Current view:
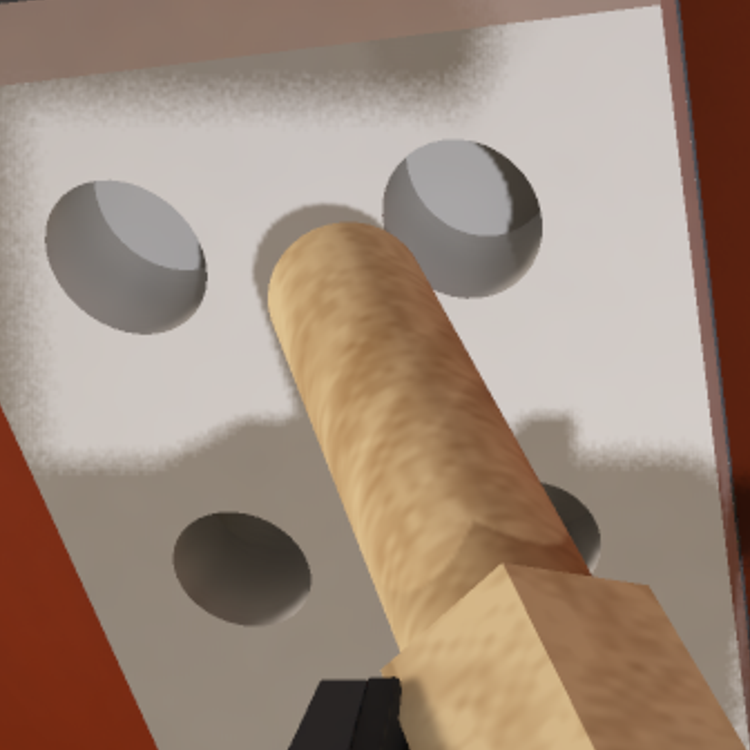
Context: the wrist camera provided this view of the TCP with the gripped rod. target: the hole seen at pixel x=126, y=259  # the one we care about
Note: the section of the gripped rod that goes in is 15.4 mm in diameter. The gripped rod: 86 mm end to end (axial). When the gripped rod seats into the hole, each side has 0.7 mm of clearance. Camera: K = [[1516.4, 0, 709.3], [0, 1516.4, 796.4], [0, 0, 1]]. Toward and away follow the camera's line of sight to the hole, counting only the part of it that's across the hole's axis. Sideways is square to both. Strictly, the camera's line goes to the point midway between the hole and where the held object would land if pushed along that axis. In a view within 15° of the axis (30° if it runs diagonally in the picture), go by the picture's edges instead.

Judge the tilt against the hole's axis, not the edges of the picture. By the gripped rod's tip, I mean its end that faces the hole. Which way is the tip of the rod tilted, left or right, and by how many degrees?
Left, 19 degrees
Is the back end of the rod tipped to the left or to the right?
right
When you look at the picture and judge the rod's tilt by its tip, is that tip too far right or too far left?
The tip is too far left.
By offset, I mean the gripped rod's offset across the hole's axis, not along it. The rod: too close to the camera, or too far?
Too close
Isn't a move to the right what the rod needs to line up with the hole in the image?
No
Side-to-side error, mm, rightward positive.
19.9 mm
